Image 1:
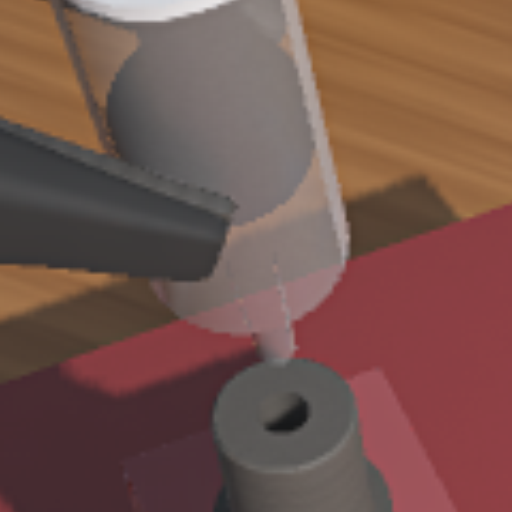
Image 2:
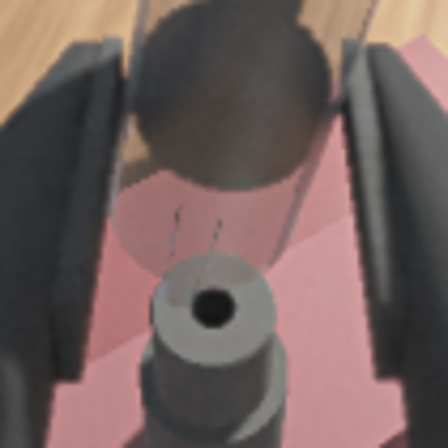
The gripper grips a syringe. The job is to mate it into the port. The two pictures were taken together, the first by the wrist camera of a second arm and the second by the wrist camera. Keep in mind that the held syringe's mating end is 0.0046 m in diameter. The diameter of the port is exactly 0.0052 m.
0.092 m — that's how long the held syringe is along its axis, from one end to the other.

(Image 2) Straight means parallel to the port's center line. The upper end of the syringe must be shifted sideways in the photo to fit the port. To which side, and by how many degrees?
Left, 8.5°
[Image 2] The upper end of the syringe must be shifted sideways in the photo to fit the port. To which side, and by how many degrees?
Left, 8.5°
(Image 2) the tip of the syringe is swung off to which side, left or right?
left
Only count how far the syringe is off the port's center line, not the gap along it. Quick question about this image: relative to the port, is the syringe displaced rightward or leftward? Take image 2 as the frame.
It's displaced leftward.
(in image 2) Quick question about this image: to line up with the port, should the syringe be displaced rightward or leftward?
It should be displaced rightward.
